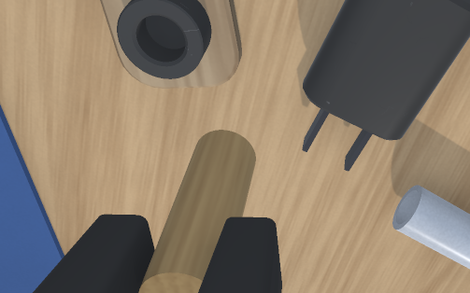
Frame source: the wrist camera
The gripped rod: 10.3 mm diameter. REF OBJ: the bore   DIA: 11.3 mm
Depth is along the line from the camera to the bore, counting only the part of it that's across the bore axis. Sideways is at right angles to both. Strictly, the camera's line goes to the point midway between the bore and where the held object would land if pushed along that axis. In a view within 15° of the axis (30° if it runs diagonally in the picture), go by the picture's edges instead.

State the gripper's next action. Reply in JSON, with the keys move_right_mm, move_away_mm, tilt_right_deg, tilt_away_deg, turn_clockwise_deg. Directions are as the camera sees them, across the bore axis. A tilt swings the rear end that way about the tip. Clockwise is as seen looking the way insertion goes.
{"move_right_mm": -20.7, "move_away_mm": 14.0, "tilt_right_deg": -1, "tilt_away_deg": 1, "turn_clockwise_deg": 0}
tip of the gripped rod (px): [225, 156]
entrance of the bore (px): [159, 40]
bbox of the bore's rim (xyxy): [135, 16, 184, 63]
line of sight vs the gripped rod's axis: 34 degrees
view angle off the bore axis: 29 degrees
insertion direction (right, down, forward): [0.02, -0.64, 0.77]
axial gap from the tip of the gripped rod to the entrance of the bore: 48 mm
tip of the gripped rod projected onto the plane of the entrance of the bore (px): [267, 41]
